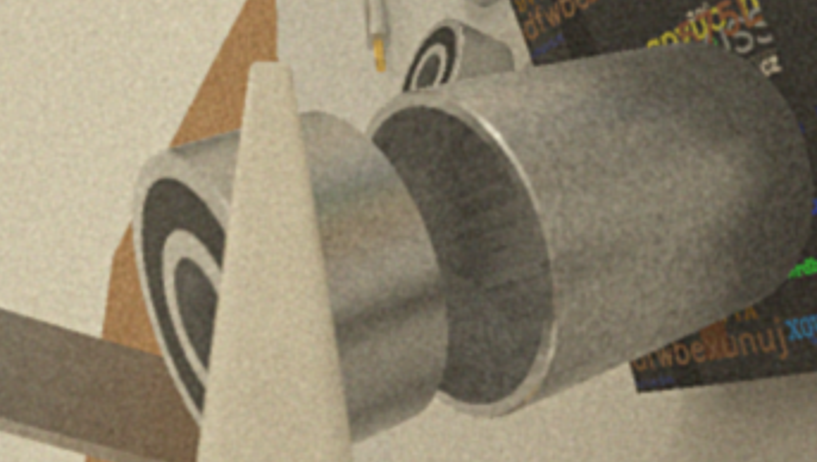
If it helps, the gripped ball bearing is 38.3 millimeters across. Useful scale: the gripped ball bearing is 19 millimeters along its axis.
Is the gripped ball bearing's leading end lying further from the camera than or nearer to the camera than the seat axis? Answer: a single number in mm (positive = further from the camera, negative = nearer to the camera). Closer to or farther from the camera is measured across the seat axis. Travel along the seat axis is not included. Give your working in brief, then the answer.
Leading end at (344, 269), seat at (440, 258)
Gap along the axis ≈ 14.9 mm
Pushed straight in, it lands at (445, 240)
Its miss has a component of 10.3 px nearer to the camera
Scale that way ≈ 4.4 px/mm
Offset = 10.3 / 4.4 = 2.3 mm
Final answer: -2.3

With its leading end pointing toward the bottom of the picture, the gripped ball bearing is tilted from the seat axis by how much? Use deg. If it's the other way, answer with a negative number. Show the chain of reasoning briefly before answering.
Leading end at (344, 269)
10 mm back along its center line: (271, 295)
If it were straight, that would be at (270, 291)
The difference has a component of 4.5 px toward the bottom of the picture
At about 8.83 px/mm, that's 4.5 / 8.83 = 0.5 mm
Its rear end leans asin(0.5 / 10) = 3° that way, so its leading end points toward the top of the picture
Final answer: -3

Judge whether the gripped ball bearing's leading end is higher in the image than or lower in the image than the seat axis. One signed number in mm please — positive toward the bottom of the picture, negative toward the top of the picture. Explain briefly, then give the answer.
Leading end at (344, 269), seat at (440, 258)
Gap along the axis ≈ 14.9 mm
Pushed straight in, it lands at (445, 240)
Its miss has a component of 15.8 px toward the top of the picture
Scale that way ≈ 7.95 px/mm
Offset = 15.8 / 7.95 = 2.0 mm
Final answer: -2.0

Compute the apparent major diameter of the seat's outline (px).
309 px

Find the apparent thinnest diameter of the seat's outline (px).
171 px

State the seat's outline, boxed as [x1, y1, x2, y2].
[357, 105, 544, 404]

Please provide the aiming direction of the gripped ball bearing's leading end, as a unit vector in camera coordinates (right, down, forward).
[0.86, -0.29, 0.41]
